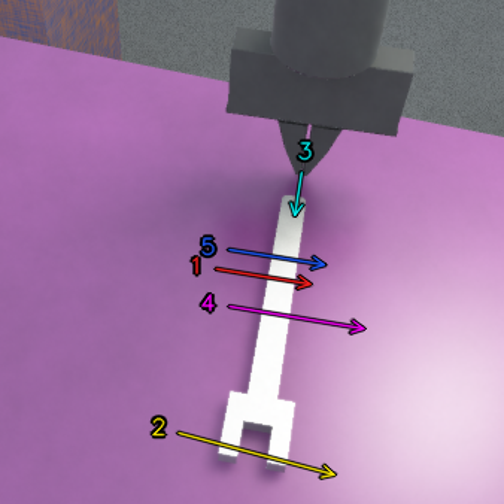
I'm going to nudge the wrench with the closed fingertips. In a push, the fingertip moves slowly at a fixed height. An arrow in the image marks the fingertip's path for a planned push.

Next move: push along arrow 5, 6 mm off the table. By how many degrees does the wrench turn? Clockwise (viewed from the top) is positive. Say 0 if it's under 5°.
21
